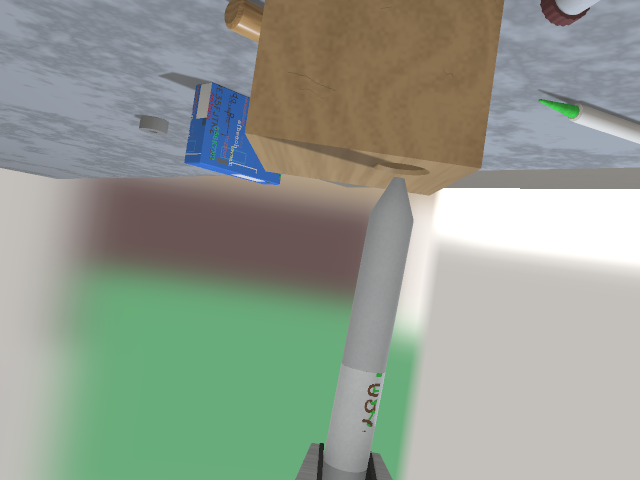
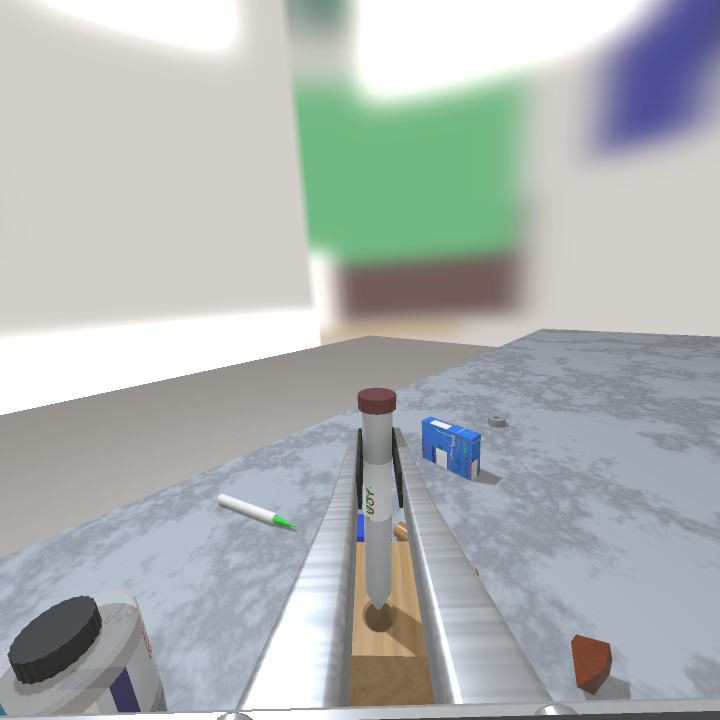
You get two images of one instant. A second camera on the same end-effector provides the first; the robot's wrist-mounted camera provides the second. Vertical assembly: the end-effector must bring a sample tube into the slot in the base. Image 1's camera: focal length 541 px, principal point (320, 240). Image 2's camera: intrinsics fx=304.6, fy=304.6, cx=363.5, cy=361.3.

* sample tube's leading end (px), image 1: (399, 178)
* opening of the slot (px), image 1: (400, 169)
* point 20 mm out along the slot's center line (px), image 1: (389, 244)
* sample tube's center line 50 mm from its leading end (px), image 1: (363, 364)
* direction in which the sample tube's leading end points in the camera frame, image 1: [0.19, -0.98, 0.03]
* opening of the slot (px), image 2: (379, 614)
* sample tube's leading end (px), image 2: (378, 606)
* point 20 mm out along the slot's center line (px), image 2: (377, 578)
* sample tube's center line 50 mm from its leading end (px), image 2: (377, 512)
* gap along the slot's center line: 0.0021 m
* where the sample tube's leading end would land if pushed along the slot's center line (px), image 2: (378, 609)
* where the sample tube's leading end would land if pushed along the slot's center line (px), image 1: (400, 170)

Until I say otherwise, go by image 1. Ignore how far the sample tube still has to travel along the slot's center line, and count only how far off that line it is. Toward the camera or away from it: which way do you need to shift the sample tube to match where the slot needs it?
Toward

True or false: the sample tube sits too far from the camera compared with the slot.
True

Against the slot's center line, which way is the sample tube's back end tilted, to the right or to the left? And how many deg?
left, 3 degrees

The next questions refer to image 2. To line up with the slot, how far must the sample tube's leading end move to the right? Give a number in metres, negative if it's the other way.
0.0002

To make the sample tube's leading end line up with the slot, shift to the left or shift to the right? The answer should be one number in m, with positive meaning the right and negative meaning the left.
0.0002
